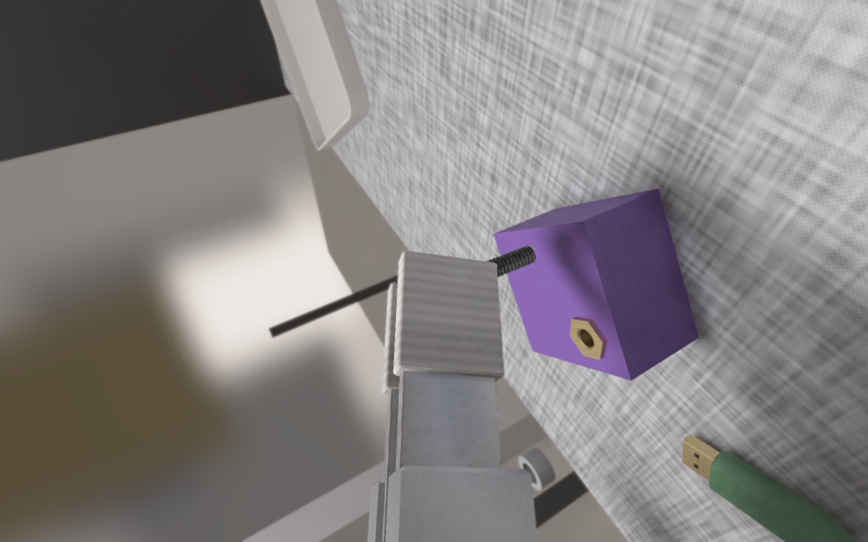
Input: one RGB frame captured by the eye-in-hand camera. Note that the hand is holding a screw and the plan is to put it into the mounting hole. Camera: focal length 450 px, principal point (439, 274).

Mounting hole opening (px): (585, 339)
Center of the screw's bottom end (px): (530, 254)
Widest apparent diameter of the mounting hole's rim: 21 px
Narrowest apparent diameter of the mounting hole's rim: 11 px
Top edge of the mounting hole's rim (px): (580, 330)
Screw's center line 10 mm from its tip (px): (505, 264)
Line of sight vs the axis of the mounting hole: 57°
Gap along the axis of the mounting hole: 9.7 mm
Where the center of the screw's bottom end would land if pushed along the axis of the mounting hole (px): (554, 243)

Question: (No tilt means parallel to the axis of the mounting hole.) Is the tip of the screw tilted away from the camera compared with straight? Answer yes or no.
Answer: yes

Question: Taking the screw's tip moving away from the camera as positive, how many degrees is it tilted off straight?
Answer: 4°

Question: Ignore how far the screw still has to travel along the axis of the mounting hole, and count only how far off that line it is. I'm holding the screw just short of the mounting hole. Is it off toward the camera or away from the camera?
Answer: It's off toward the camera.

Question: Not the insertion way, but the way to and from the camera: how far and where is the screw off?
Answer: 10.8 mm too close to the camera

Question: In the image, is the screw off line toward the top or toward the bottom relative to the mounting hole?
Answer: Toward the top

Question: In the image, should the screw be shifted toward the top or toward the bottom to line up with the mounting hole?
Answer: Toward the bottom
